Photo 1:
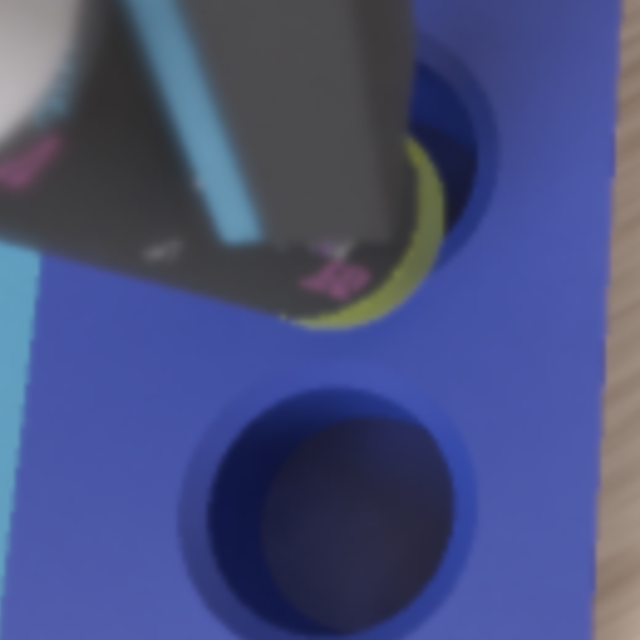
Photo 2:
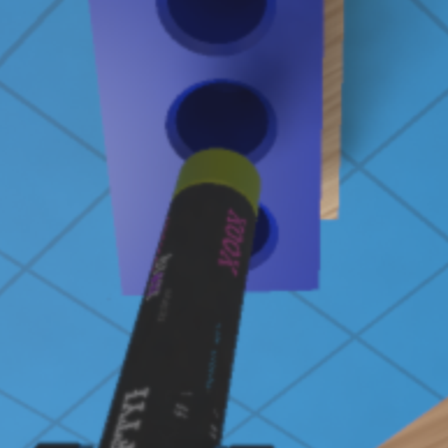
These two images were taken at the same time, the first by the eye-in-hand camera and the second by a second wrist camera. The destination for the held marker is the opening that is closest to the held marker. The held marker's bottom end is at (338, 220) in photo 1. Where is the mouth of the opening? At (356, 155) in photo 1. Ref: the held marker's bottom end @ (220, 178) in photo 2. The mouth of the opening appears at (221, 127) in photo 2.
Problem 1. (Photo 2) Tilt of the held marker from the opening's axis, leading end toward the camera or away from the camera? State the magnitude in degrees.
4° toward
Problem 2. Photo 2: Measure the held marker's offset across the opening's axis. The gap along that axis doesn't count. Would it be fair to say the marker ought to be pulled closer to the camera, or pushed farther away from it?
pulled
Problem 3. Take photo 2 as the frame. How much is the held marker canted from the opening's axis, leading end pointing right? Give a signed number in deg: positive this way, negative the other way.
5
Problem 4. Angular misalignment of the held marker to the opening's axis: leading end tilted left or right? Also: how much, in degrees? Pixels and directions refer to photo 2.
5° right
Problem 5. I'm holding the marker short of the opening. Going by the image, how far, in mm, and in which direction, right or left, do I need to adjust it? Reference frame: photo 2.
0.9 mm, left
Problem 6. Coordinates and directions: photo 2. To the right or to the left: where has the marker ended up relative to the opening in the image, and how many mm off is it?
To the right, 0.9 mm
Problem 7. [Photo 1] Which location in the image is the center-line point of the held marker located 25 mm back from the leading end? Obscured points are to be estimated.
(258, 179)
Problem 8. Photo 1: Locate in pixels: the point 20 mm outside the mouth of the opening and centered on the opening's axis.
(326, 101)
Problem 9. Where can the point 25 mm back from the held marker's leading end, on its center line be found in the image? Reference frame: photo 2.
(199, 273)
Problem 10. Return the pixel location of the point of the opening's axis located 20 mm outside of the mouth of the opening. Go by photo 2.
(215, 186)
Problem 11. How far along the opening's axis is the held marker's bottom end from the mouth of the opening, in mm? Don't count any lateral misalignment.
8.5 mm
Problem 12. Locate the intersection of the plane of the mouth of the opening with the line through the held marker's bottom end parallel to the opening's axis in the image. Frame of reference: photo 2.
(223, 154)
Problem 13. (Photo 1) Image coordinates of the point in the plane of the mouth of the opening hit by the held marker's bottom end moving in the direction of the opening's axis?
(350, 237)
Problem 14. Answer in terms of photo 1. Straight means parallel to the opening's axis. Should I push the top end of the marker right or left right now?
Right
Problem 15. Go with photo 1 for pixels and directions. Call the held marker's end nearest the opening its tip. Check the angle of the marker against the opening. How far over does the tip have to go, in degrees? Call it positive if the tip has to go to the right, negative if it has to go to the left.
-5°
